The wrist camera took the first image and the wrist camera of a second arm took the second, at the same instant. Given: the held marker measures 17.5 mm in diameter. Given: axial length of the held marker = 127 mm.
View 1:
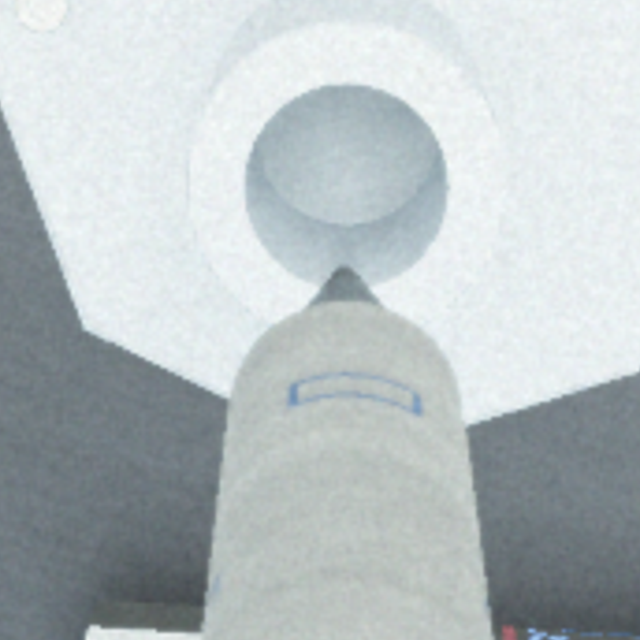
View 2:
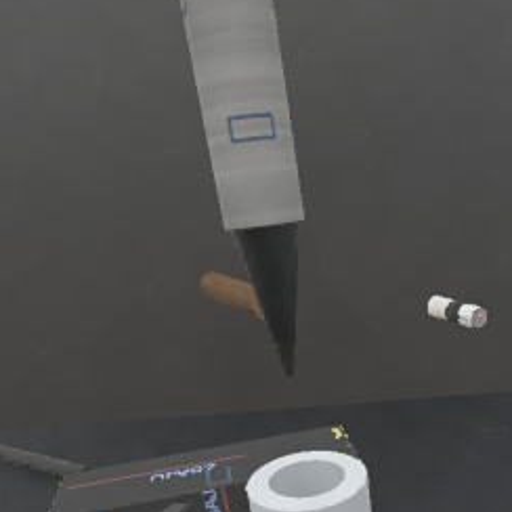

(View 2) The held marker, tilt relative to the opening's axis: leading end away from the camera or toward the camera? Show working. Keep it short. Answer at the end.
If it were straight, the held marker would be seen about 71° from end-on
It's seen about 76° from end-on
Its back end leans 76 - 71 = 5° away from the camera, so its leading end points toward the camera
=> toward
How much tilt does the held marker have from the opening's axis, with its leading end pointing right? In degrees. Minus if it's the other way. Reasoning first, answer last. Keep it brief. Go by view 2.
Leading end at [290, 375]
50 mm back along its center line: [250, 142]
If it were straight, that would be at [255, 140]
The difference has a component of 4.4 px left
At about 4.89 px/mm, that's 4.4 / 4.89 = 0.9 mm
Its back end leans asin(0.9 / 50) = 1° that way, so its leading end points right
=> 1
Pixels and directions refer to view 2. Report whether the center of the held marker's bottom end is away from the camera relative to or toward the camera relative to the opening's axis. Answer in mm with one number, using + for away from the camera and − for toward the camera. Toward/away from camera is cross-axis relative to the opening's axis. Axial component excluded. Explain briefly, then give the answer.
Leading end at [290, 375], opening at [307, 477]
Gap along the axis ≈ 27.2 mm
Pushed straight in, it lands at [305, 473]
Its miss has a component of 4.3 px away from the camera
Scale that way ≈ 1.79 px/mm
Offset = 4.3 / 1.79 = 2.4 mm
=> 2.4
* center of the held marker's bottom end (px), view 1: [344, 275]
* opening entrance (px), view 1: [346, 188]
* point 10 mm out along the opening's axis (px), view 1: [346, 208]
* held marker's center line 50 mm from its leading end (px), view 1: [346, 495]
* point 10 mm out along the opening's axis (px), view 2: [301, 443]
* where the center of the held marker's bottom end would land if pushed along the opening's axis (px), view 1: [345, 213]
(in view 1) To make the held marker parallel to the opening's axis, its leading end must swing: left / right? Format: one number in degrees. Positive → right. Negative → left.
0
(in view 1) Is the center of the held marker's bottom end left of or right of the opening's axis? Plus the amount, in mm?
left, 0.1 mm
